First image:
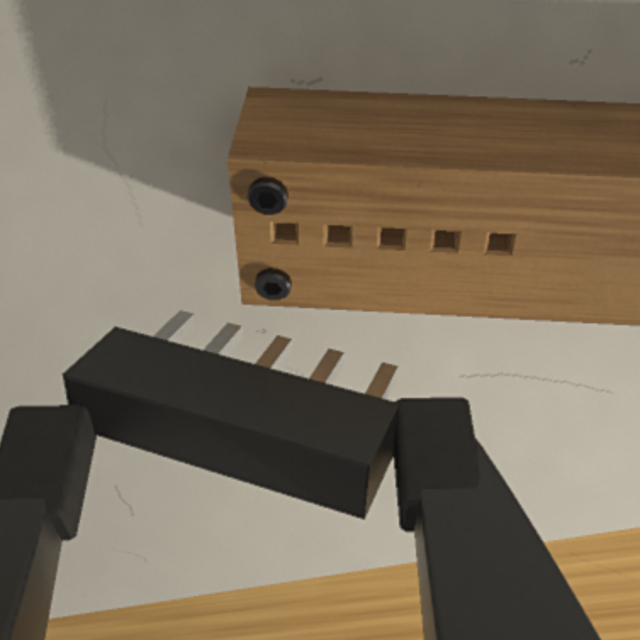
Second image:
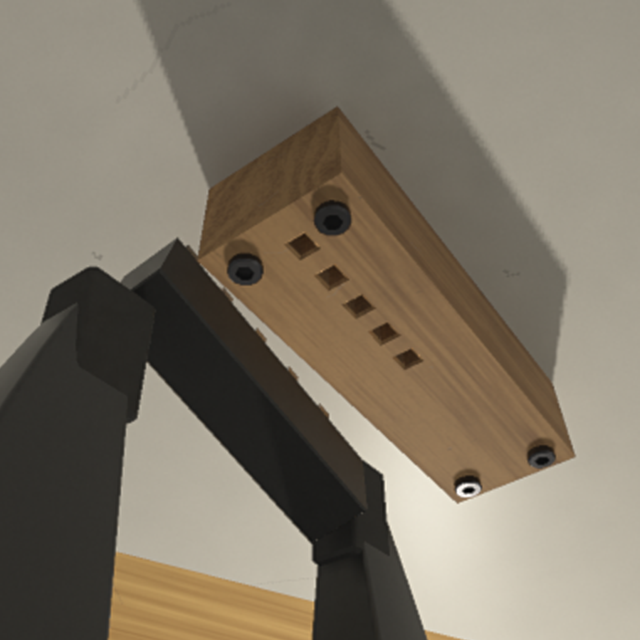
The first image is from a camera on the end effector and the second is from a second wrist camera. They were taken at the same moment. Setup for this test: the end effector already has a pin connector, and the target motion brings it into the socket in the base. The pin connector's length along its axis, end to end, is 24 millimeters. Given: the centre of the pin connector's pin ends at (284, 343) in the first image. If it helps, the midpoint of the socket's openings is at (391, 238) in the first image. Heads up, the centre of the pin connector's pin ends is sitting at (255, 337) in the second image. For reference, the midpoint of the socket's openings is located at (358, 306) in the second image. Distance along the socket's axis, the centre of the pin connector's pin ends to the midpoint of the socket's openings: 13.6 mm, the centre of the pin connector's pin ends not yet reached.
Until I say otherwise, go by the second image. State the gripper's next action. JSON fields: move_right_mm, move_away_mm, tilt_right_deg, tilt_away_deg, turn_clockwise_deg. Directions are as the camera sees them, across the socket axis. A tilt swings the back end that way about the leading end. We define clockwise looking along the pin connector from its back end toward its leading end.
{"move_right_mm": 16.5, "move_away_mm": 6.3, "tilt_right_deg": 1, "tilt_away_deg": 20, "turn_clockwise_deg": 0}
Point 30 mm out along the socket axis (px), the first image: (387, 394)
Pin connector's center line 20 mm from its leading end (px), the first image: (221, 427)
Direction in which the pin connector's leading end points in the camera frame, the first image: [0.35, -0.50, 0.79]
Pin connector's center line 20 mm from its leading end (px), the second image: (243, 402)
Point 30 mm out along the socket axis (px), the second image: (369, 451)
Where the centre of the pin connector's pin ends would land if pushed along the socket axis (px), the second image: (259, 278)
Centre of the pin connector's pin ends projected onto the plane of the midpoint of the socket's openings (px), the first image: (294, 281)
